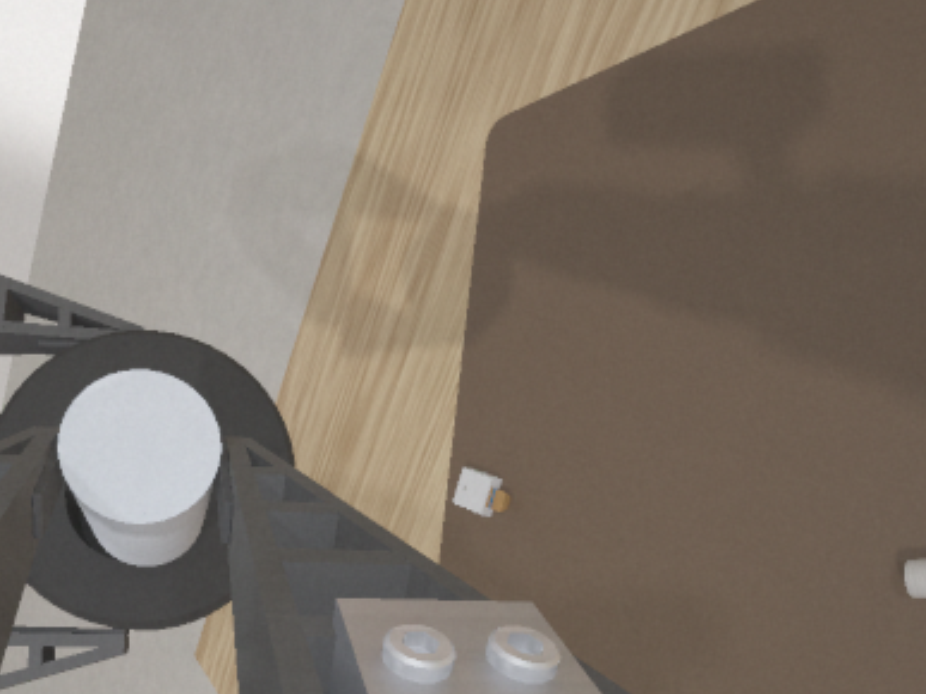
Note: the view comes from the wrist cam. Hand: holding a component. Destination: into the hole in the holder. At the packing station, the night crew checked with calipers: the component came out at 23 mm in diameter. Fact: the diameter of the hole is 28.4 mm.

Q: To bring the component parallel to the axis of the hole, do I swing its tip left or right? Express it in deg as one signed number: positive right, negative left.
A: 1

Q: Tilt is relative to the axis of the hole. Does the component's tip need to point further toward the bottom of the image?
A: No

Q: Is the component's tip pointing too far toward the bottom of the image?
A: Yes

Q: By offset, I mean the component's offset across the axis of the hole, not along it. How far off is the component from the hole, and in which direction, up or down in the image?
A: 4 mm down

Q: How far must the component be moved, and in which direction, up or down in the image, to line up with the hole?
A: 4 mm up

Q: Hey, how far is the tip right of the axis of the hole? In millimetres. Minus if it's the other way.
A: 3

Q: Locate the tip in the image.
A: [147, 510]

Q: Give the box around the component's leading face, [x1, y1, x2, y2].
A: [90, 456, 203, 566]

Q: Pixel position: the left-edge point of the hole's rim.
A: [65, 492]

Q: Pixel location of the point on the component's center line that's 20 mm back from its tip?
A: [145, 488]

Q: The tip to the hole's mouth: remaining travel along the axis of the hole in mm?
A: Can't tell exactly from nearly end-on: probably 0 to 7 mm. A look from the side would settle it.

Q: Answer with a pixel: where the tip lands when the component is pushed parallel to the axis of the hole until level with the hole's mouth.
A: [148, 511]

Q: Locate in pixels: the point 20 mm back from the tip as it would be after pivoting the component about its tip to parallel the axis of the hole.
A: [142, 492]

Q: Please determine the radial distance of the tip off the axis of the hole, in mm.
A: 5
